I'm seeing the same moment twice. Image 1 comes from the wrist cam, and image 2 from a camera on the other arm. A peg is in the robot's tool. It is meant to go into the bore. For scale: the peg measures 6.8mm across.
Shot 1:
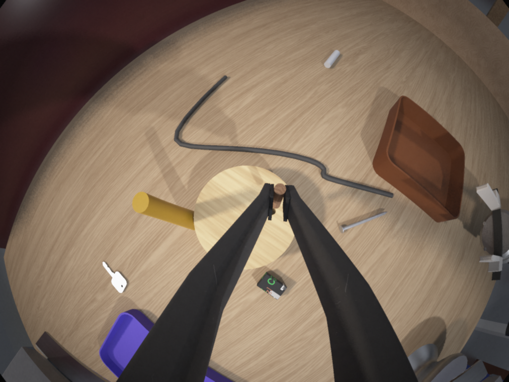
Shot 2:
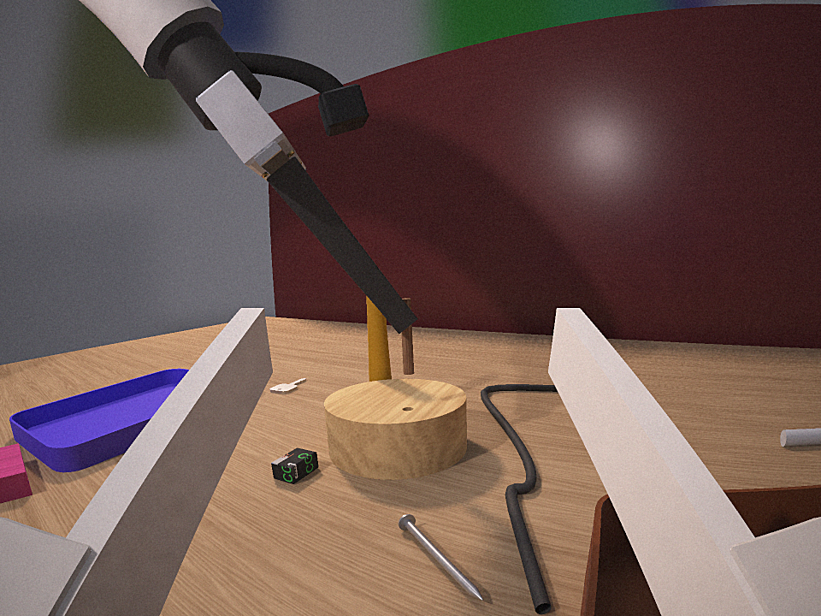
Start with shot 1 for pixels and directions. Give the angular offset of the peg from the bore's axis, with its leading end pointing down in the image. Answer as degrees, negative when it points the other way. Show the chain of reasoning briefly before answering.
Leading end at [275, 204]
30 mm back along its center line: [278, 195]
If it were straight, that would be at [278, 195]
The difference has a component of 0.0 px down in the image
At about 1.49 px/mm, that's 0.0 / 1.49 = 0.0 mm
Its tail end leans asin(0.0 / 30) = 0° that way
Final answer: 0
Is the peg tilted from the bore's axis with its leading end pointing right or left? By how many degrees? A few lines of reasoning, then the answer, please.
Leading end at [275, 204]
30 mm back along its center line: [278, 195]
If it were straight, that would be at [278, 195]
The difference has a component of 0.0 px right
At about 1.52 px/mm, that's 0.0 / 1.52 = 0.0 mm
Its tail end leans asin(0.0 / 30) = 0° that way
Final answer: 0°
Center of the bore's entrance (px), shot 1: [271, 211]
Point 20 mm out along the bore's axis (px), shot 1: [272, 207]
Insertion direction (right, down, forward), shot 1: [0.06, 0.26, 0.97]
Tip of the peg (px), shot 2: [408, 373]
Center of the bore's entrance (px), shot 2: [407, 409]
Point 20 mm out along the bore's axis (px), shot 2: [406, 379]
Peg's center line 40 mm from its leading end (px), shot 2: [405, 310]
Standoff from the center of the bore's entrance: 24.6 mm
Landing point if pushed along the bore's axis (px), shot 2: [410, 410]
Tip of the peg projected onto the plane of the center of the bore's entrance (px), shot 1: [274, 209]
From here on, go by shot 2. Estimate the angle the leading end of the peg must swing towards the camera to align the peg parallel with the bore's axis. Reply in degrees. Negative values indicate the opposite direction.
0
